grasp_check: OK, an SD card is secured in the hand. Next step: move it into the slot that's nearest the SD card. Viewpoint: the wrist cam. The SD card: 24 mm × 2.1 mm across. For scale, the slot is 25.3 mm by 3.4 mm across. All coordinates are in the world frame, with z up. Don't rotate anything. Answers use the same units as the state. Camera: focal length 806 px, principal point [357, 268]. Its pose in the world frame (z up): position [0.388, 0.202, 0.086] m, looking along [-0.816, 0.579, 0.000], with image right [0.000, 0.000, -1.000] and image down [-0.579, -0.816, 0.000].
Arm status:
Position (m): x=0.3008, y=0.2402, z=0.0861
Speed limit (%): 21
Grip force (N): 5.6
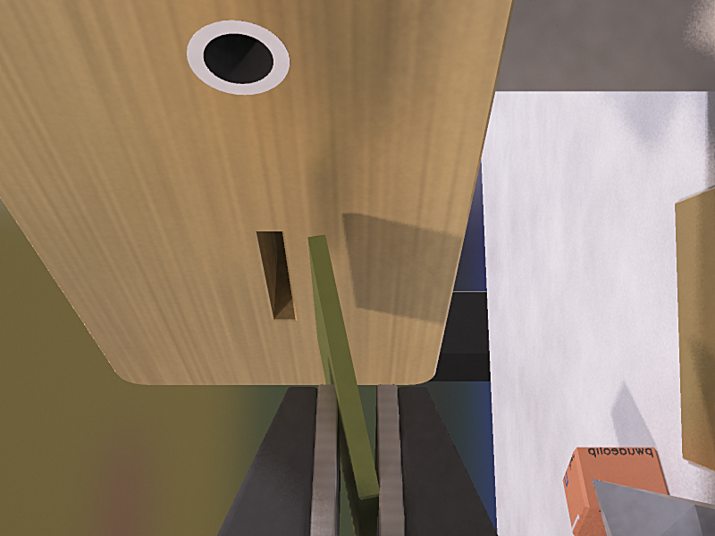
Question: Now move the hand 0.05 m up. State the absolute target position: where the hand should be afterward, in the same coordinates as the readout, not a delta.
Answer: x=0.3008, y=0.2402, z=0.1361
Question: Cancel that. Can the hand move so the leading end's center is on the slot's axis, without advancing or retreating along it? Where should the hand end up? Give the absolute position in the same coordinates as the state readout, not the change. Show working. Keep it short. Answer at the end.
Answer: Now at x=0.3008, y=0.2402, z=0.0861
Move by x=-0.0073, y=0.0007, z=0.0065
x: 0.3008 - 0.0073 = 0.2935
y: 0.2402 + 0.0007 = 0.2409
z: 0.0861 + 0.0065 = 0.0926
Answer: x=0.2935, y=0.2409, z=0.0926
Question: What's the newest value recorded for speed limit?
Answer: 21%
